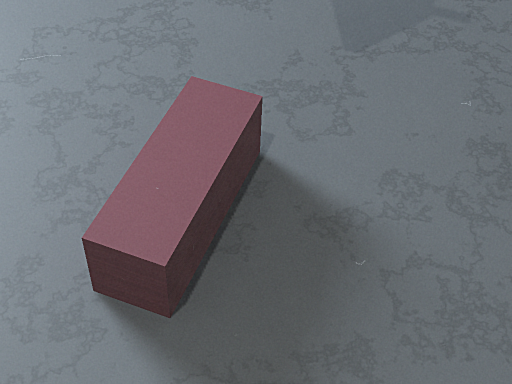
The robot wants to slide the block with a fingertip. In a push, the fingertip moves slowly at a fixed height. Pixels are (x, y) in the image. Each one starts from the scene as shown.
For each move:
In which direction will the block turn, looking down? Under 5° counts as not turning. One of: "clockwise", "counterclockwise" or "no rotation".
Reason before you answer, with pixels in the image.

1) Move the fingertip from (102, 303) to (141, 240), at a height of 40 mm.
Center of mass: (181, 189)
Looking along the push, its line passes 2 mm right of the center of mass.
That leaves almost no lever to turn it.
Answer: no rotation

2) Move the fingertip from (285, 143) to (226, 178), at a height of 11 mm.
Center of mass: (181, 189)
The line of the push goes through the center of mass.
The fingertip meets that side 61° from head-on, so it slides along it, and the force ends up right of the center of mass.
That turns it counterclockwise.
Answer: counterclockwise
